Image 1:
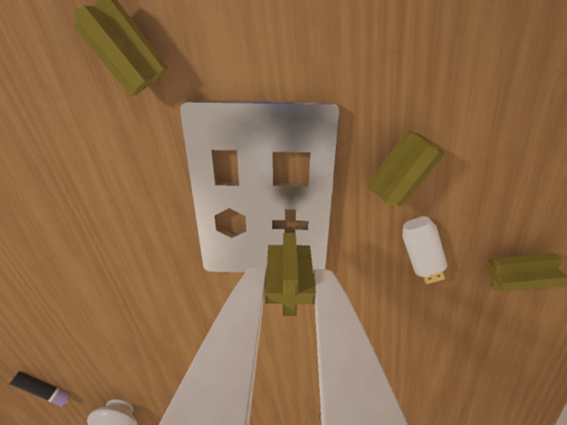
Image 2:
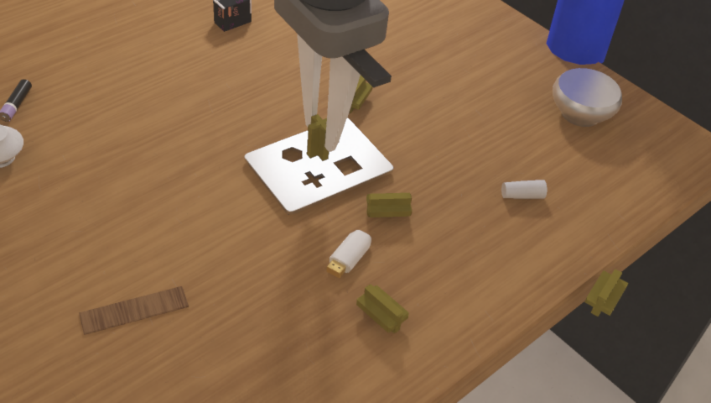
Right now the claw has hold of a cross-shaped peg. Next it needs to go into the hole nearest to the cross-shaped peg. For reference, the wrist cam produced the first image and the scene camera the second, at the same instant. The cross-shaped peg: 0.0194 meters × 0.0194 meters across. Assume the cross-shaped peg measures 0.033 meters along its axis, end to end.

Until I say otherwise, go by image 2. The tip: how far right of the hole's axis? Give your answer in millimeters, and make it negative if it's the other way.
3
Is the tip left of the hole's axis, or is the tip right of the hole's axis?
Right
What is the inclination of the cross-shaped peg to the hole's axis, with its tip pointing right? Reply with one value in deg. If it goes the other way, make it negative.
-1
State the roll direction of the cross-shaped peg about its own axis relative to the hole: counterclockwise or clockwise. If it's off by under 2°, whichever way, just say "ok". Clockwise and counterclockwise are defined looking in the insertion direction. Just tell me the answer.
ok
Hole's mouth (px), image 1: [290, 225]
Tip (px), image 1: [288, 248]
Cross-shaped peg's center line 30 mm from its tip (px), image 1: [290, 295]
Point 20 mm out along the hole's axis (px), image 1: [289, 247]
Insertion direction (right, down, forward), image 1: [0.04, -0.51, 0.86]
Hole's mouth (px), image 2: [313, 179]
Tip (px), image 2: [318, 153]
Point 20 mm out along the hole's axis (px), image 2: [314, 160]
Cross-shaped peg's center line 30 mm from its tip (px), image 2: [321, 124]
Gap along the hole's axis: 26 mm
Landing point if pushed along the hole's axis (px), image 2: [317, 177]
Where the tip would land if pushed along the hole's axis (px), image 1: [290, 219]
